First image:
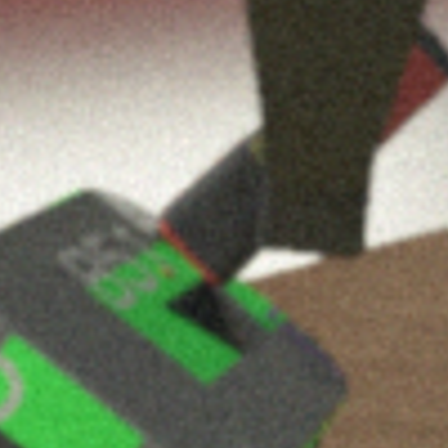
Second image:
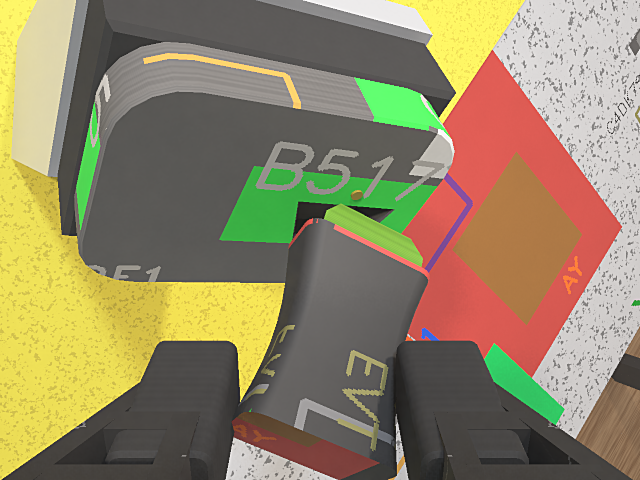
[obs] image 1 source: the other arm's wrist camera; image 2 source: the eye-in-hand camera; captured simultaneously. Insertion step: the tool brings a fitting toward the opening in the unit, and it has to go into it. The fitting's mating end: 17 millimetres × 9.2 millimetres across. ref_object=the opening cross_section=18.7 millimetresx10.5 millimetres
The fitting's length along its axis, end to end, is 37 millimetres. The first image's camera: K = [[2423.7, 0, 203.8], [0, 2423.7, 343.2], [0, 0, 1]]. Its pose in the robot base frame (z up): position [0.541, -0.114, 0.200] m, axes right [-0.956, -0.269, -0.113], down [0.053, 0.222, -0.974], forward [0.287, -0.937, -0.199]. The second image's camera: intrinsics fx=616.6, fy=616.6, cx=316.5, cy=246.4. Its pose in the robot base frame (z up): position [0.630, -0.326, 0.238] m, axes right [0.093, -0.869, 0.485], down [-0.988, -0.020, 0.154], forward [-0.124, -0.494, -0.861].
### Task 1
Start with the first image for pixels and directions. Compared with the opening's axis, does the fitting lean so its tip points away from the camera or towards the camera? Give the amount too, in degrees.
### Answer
away, 30°

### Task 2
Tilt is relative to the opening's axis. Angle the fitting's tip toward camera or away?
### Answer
toward

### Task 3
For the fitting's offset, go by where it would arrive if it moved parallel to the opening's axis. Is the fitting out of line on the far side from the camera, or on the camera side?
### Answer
On the far side from the camera, 0.7 mm.

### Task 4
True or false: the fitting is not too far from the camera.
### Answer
False

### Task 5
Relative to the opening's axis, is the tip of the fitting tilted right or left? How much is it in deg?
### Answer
left, 8°

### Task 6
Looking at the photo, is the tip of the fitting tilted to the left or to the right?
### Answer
To the left.

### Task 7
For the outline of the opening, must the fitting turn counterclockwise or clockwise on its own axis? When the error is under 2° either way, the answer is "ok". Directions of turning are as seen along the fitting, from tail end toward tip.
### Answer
ok
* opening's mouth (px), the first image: x=222, y=317
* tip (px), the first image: x=209, y=234
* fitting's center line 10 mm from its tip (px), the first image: x=252, y=194
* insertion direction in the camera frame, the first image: [-0.56, 0.75, 0.35]
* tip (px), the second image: x=366, y=232
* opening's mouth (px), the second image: x=335, y=226
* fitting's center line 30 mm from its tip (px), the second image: x=322, y=402
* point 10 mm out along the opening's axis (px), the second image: x=353, y=272
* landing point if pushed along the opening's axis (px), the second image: x=352, y=200
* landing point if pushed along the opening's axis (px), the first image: x=175, y=281
